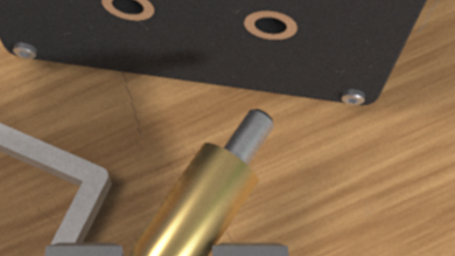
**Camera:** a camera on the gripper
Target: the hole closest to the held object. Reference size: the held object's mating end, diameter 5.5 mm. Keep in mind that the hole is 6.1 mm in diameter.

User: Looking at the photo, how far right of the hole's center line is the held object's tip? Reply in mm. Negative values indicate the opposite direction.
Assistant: 1
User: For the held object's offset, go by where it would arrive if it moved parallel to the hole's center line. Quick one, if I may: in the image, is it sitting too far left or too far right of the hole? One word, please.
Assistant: right
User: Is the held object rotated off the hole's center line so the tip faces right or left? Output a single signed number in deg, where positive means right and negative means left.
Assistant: 25
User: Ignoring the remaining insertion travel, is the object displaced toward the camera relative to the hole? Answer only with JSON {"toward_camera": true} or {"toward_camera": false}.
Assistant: {"toward_camera": false}
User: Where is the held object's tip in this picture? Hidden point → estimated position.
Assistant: (264, 115)
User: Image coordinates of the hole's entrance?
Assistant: (270, 25)
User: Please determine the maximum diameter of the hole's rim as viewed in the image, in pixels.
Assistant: 33 px
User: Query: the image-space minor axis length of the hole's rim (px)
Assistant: 17 px
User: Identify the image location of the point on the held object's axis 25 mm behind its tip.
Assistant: (186, 226)
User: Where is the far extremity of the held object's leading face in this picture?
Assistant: (263, 119)
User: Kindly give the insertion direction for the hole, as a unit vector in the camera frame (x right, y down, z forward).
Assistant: [0.15, -0.96, 0.24]
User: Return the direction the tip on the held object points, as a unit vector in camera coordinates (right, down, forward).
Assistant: [0.56, -0.81, 0.18]
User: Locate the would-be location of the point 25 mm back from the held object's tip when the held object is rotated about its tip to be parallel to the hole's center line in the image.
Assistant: (244, 248)
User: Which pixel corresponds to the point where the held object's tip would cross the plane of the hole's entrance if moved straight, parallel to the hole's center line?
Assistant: (275, 37)
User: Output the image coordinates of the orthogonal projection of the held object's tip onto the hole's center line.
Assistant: (258, 105)
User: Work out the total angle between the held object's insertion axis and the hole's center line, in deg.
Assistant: 25°
